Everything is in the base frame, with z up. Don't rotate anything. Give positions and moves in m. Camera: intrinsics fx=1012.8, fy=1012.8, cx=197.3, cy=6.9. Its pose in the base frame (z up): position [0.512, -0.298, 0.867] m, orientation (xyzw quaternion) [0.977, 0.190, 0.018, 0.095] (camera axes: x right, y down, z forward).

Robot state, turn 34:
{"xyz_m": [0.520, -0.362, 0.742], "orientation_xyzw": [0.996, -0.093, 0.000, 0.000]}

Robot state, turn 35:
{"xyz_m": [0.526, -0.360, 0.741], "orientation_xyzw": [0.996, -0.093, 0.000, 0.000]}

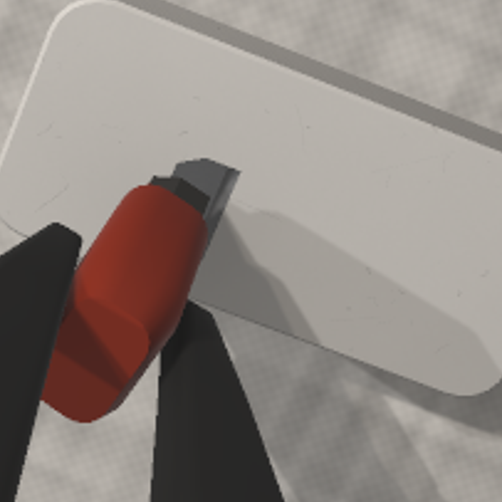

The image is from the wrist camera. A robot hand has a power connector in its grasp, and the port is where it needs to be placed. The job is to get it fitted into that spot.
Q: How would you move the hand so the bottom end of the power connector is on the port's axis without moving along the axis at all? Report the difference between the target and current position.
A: [0.004, 0.003, 0.000]
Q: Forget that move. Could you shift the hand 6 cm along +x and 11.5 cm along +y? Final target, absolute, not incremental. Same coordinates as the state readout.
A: [0.586, -0.245, 0.741]
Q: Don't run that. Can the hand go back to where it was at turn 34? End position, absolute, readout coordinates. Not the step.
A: [0.520, -0.362, 0.742]
